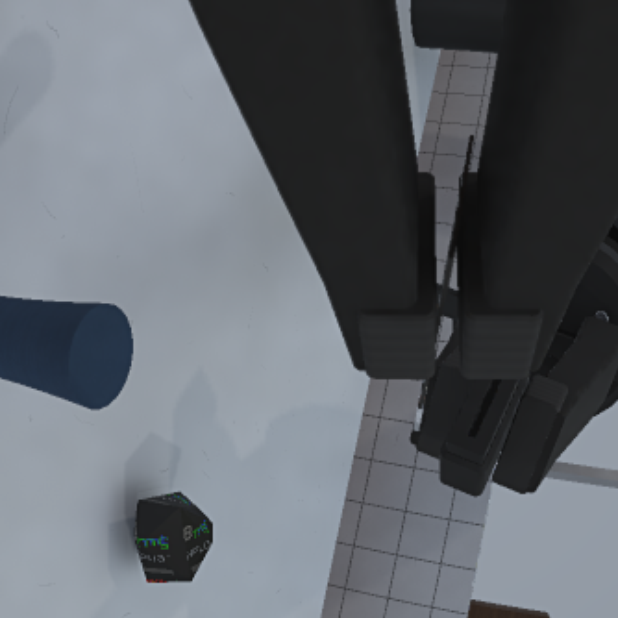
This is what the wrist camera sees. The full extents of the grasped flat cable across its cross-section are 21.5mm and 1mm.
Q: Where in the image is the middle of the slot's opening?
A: [490, 394]
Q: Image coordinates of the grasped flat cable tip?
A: [425, 379]
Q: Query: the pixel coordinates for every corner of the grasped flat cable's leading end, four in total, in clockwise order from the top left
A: [431, 331], [436, 332], [418, 431], [413, 430]
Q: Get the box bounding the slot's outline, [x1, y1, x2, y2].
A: [467, 354, 511, 437]
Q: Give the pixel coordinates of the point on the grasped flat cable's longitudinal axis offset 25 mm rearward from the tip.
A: [439, 310]
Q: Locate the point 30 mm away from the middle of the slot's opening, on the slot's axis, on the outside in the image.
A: [502, 320]
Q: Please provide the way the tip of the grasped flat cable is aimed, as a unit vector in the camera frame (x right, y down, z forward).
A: [-0.05, 0.48, 0.87]
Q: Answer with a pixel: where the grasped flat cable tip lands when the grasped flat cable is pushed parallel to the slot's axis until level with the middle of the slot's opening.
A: [425, 428]
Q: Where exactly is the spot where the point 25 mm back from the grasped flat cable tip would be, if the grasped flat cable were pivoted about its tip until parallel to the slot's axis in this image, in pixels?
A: [424, 304]
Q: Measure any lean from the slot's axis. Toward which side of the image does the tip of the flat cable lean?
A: Left
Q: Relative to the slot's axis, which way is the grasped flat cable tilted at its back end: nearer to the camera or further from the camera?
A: Nearer
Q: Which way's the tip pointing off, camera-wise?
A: Away from the camera.
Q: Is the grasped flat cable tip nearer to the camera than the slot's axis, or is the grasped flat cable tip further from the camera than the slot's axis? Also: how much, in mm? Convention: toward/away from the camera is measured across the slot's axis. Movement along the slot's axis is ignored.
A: 9.6 mm nearer
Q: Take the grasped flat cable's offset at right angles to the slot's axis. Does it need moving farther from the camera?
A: Yes.
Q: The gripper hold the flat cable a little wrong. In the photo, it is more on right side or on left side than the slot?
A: Left side
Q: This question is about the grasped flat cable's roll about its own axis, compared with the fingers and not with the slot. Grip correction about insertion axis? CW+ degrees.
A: -9°
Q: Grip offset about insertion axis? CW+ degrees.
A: +9°
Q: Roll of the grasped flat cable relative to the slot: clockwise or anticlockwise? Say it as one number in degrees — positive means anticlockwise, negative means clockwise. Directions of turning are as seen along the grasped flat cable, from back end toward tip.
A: 15
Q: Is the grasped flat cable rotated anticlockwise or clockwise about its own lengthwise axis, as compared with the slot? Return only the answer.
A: Anticlockwise
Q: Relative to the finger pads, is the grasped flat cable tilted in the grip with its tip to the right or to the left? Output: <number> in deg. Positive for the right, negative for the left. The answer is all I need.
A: -5
